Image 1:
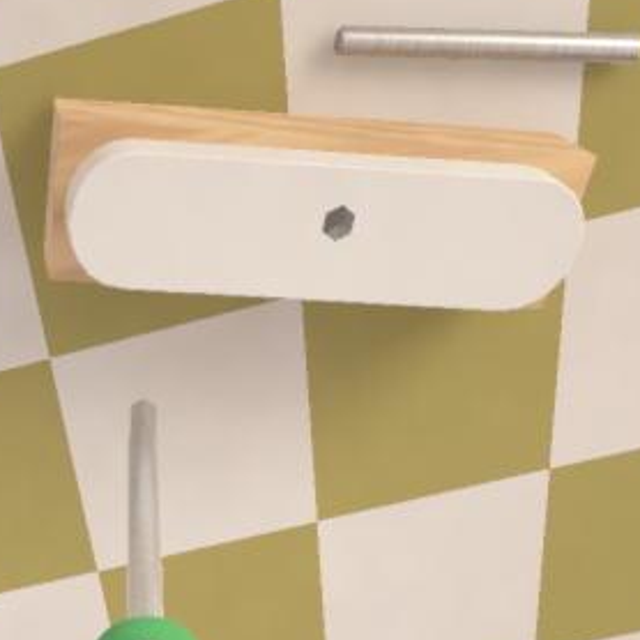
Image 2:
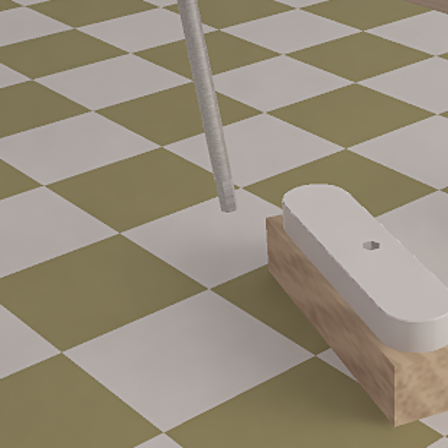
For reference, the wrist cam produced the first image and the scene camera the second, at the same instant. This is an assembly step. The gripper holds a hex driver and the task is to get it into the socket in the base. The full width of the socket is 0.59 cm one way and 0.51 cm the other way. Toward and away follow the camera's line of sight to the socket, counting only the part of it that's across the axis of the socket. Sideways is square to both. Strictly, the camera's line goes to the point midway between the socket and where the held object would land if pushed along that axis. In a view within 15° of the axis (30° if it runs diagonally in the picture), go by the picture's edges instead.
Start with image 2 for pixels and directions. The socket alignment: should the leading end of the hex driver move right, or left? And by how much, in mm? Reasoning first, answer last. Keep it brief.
Leading end at x=229, y=209, socket at x=370, y=245
Gap along the axis ≈ 5.4 mm
Pushed straight in, it lands at x=231, y=225
Its miss has a component of 138.9 px left
Scale that way ≈ 3.4 px/mm
Offset = 138.9 / 3.4 = 40.9 mm
So: 40.9 mm right
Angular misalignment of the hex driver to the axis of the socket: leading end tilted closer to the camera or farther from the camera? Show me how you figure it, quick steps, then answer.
If it were straight, the hex driver would be seen about 63° from end-on
It's seen about 67° from end-on
Its rear end leans 67 - 63 = 4° farther from the camera, so its leading end points closer to the camera
So: Closer
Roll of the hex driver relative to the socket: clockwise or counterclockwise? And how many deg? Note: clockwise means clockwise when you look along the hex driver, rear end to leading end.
3° counterclockwise
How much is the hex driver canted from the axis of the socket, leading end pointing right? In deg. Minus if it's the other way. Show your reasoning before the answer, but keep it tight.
Leading end at x=229, y=209
50 mm back along its center line: x=196, y=47
If it were straight, that would be at x=218, y=48
The difference has a component of 22.0 px left
At about 3.62 px/mm, that's 22.0 / 3.62 = 6.1 mm
Its rear end leans asin(6.1 / 50) = 7° that way, so its leading end points right
So: 7
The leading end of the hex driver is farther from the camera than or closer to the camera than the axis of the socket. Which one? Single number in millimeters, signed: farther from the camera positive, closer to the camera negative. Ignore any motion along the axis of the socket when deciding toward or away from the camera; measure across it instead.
16.4
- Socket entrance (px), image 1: x=338, y=223
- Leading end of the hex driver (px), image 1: x=142, y=411
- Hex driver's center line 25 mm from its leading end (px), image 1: x=143, y=483
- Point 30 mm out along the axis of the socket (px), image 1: x=386, y=279
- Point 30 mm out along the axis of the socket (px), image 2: x=369, y=151
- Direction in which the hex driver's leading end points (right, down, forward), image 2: [0.12, 0.89, 0.43]
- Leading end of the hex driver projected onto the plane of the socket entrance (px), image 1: x=139, y=399
